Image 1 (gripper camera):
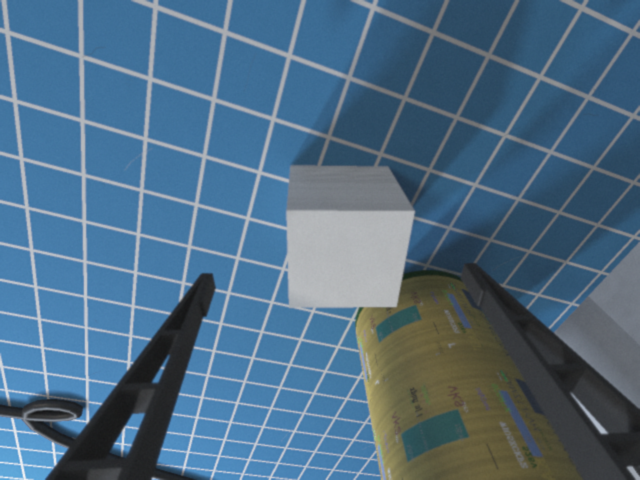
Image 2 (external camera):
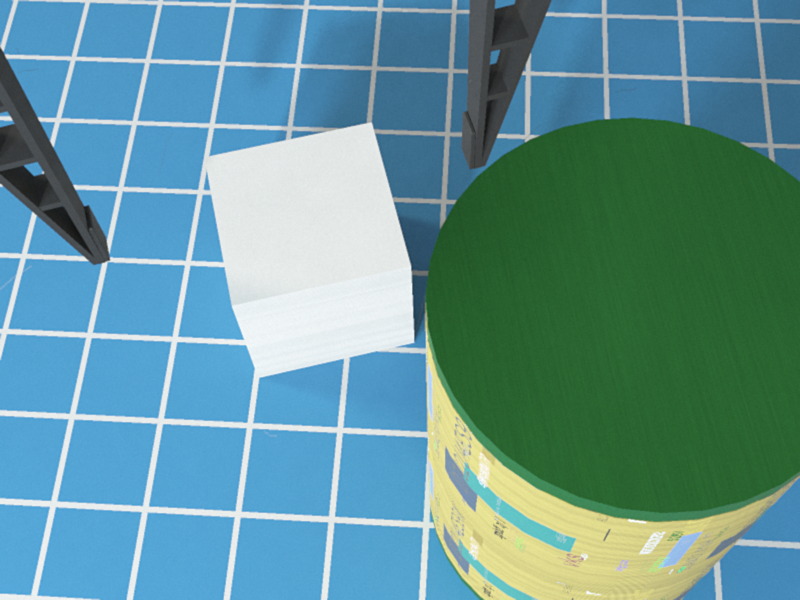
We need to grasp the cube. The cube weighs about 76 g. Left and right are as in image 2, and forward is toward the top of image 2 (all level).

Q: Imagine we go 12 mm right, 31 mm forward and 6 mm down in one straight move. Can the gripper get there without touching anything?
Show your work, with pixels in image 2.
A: Path of the gripper's tip: (289, 203) to (344, 111)
Height above the table: 50 mm to 44 mm
Nothing is in the way.
Answer: Yes
